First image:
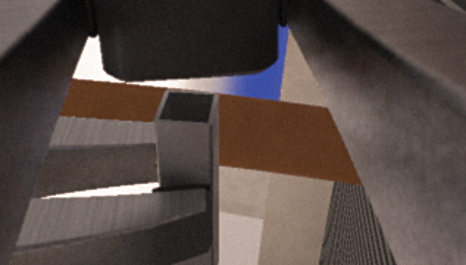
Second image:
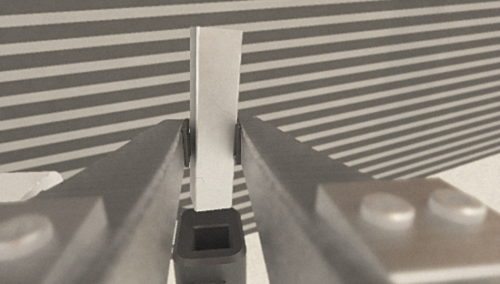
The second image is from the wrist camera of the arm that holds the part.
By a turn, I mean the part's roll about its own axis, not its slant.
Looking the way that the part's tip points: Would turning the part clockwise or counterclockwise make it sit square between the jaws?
clockwise
